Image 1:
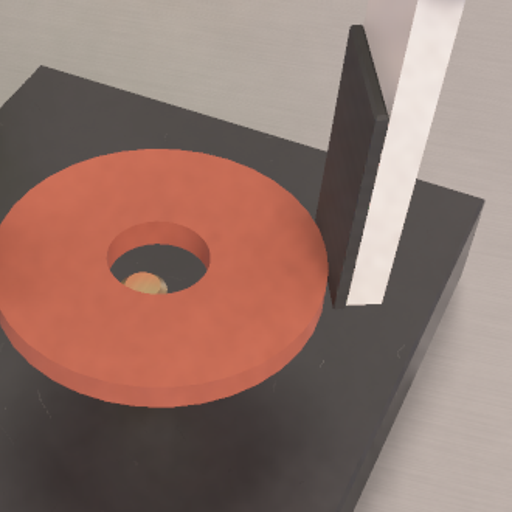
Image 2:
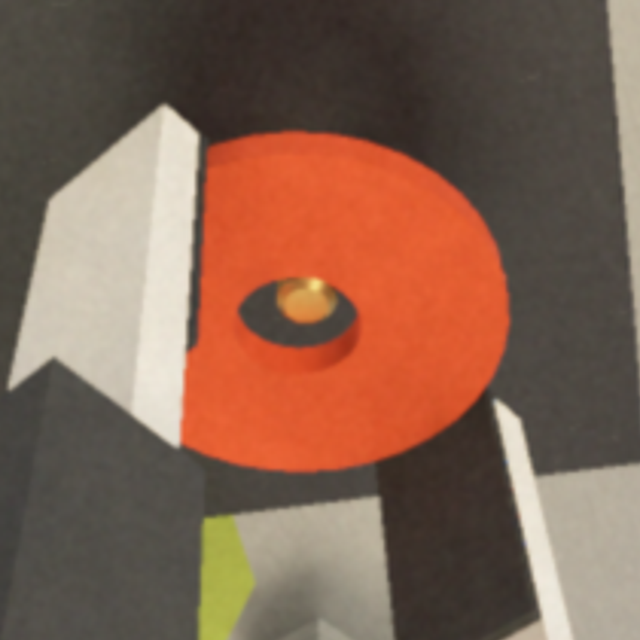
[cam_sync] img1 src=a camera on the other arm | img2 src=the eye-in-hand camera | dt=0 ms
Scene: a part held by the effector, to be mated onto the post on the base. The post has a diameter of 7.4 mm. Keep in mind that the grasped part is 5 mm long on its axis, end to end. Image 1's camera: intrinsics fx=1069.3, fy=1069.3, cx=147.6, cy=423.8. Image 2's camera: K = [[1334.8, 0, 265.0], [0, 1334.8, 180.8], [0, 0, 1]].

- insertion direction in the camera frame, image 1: [0.00, 0.61, 0.79]
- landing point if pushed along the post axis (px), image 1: (158, 287)
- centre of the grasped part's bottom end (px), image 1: (158, 279)
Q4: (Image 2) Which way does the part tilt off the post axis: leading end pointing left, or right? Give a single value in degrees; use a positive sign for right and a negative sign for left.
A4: -0.1
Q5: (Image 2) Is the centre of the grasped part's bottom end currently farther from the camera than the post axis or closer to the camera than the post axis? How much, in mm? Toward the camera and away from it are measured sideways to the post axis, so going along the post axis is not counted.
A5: closer, 2.2 mm
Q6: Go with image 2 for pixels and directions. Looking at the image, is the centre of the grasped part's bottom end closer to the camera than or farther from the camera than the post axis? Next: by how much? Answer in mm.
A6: closer, 2.2 mm
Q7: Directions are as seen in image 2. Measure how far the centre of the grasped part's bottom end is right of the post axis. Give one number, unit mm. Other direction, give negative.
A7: -1.1
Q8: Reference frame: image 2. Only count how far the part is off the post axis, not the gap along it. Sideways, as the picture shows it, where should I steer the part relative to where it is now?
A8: Further right
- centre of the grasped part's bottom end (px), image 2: (297, 301)
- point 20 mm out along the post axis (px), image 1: (142, 181)
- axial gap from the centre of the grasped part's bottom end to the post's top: 1.8 mm
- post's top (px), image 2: (306, 305)
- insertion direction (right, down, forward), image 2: [0.03, -0.58, 0.81]
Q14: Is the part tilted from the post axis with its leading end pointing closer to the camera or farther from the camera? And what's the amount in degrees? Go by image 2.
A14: farther, 0.1°
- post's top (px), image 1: (142, 284)
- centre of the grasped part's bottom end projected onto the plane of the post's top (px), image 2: (298, 292)
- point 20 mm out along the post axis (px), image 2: (305, 424)
